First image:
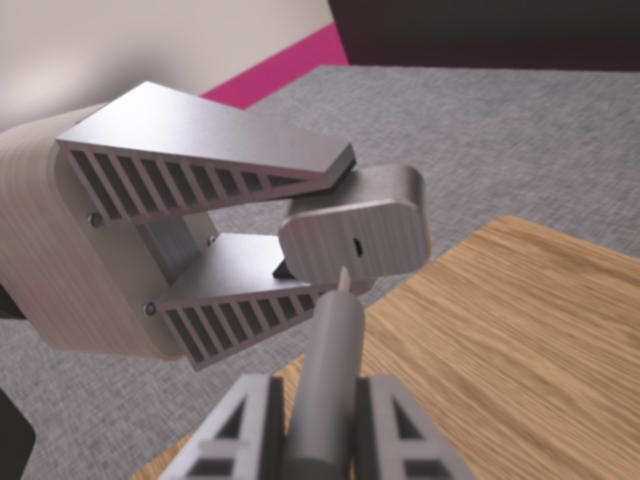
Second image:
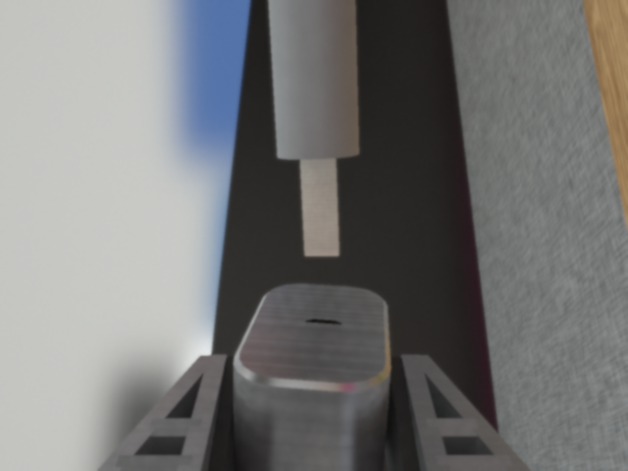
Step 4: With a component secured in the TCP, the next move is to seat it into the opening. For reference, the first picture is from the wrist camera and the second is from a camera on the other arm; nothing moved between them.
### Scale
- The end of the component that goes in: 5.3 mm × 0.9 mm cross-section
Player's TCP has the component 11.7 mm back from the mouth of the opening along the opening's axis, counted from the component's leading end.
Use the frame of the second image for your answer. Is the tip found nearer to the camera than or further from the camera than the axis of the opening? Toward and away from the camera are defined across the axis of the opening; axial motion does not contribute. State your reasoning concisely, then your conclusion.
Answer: The second image: tip at [322, 255], opening at [323, 321]
The first image: tip at [346, 275], opening at [358, 247]
Let g be the gap along the axis, d the offset away from the second image's camera, and s the offset to the right in the second image
s ≈ -0.7 mm
In the second image it looks 10.0 mm out along the axis: 0.91 g + 0.41 d = 10.0
In the first image it looks -1.8 mm across the axis (right is positive): 0.92 d + 0.4 s = -1.8
Solving: g = 11.7 mm, d = -1.7 mm
So: Nearer
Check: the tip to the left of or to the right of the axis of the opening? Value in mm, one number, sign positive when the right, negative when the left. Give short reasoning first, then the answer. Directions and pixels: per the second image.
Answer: Tip at [322, 255], opening at [323, 321]
Gap along the axis ≈ 11.7 mm
Pushed straight in, it lands at [319, 325]
Its miss has a component of 4.1 px to the left
Scale that way ≈ 6.25 px/mm
Offset = 4.1 / 6.25 = 0.7 mm
So: -0.7
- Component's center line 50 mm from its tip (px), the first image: [319, 442]
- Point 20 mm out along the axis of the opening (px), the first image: [351, 298]
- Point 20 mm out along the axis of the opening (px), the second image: [328, 200]
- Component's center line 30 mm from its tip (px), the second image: [313, 51]
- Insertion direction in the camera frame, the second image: [-0.03, 0.96, 0.27]
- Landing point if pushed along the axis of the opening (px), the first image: [351, 246]
